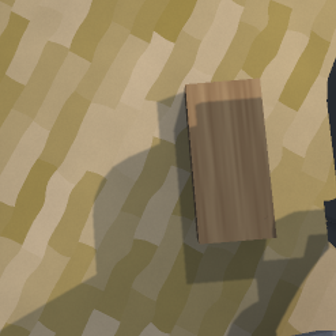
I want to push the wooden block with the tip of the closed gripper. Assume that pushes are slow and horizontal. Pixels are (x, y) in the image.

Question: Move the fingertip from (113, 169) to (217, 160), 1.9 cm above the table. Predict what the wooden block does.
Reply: It slides along with almost no turn.
